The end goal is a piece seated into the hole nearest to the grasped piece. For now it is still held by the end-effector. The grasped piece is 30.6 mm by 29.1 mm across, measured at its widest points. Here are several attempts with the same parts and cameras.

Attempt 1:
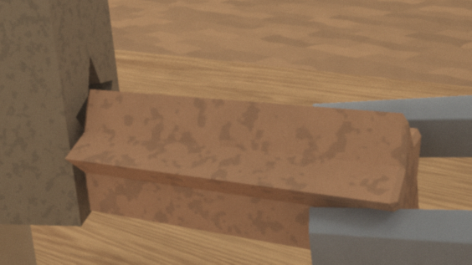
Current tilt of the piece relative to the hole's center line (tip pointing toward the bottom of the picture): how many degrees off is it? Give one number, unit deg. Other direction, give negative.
-6.1
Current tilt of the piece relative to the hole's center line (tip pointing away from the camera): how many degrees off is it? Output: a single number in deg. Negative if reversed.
12.5
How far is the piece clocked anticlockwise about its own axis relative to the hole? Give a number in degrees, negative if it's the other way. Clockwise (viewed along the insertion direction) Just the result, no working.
7.1
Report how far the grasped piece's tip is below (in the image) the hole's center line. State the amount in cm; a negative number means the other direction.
0.80

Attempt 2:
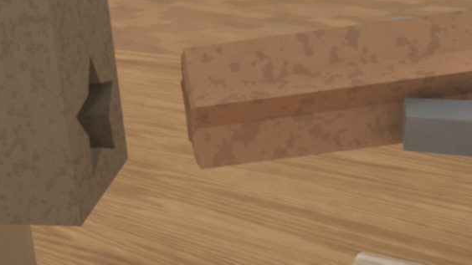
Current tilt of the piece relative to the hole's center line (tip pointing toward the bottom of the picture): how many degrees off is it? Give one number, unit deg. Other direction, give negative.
6.2
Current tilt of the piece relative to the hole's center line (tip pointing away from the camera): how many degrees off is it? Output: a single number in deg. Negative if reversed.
-16.3
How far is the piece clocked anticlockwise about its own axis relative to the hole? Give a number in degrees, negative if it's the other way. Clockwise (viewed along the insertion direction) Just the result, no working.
-0.7
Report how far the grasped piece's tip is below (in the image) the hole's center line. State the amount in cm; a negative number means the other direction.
-0.11

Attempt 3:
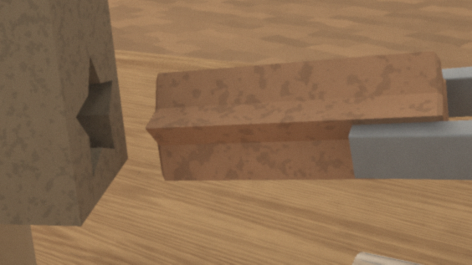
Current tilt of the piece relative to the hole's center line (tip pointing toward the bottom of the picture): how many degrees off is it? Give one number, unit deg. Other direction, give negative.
1.5
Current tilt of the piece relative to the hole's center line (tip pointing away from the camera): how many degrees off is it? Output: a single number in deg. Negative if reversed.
9.1
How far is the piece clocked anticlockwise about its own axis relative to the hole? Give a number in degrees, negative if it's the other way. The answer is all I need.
0.0
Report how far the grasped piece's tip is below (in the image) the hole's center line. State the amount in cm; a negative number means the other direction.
0.33

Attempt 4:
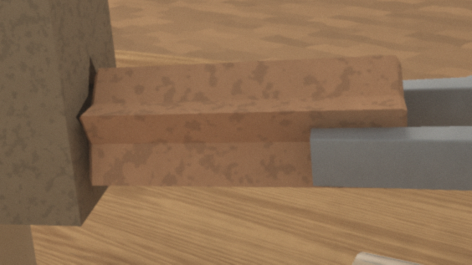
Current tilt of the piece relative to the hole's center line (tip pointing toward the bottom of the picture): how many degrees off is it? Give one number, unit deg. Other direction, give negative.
0.0
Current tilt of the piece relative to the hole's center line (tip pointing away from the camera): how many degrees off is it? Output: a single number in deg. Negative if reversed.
0.0
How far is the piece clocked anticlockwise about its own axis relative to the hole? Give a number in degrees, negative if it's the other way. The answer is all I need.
-13.9
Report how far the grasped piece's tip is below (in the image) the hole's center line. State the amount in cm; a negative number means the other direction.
0.37

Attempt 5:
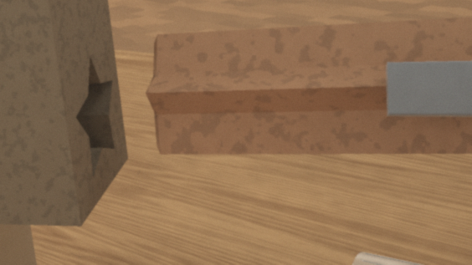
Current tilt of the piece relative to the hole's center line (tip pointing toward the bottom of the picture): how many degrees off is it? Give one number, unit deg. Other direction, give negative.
-0.2
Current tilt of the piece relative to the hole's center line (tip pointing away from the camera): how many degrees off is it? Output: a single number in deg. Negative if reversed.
-0.2
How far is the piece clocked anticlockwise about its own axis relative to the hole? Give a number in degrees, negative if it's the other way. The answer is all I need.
-1.1
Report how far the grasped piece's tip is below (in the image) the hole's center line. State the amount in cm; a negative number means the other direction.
-0.51

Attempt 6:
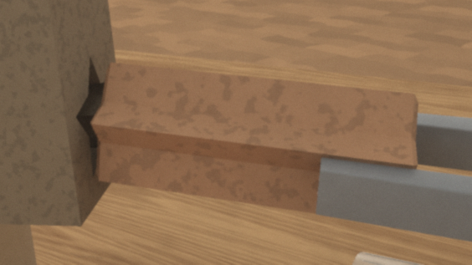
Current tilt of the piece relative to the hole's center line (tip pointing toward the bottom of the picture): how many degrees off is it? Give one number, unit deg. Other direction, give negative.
-8.1
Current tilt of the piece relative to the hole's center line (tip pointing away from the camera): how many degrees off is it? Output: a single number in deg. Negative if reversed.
-2.6
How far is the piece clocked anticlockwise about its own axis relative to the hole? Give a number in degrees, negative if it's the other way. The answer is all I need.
1.1
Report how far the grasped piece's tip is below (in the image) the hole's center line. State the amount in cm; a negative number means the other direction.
0.12

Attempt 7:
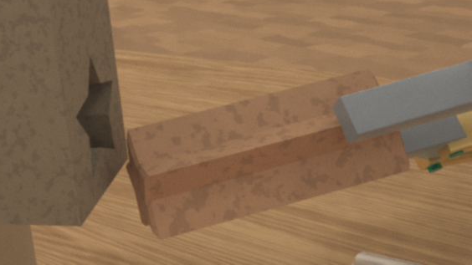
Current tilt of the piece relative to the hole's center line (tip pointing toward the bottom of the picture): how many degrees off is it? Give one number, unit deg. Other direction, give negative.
13.9
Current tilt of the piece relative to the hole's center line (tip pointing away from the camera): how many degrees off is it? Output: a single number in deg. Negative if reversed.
-26.1
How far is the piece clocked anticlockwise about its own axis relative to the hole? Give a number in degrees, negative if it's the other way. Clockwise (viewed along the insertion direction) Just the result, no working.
-13.0
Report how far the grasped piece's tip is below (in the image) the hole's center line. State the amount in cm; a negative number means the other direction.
1.95

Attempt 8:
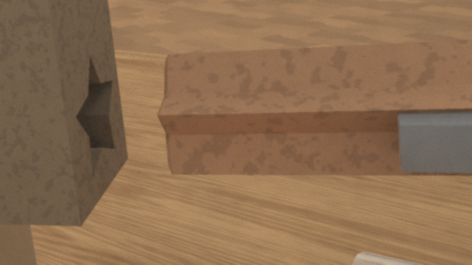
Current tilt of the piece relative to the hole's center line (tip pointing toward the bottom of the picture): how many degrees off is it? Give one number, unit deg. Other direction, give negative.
0.0
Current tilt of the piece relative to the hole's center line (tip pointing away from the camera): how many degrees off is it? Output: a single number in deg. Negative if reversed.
0.0
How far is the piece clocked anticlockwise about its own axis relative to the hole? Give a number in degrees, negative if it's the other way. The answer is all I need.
0.0
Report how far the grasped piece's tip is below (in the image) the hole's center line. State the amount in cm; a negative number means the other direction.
0.00
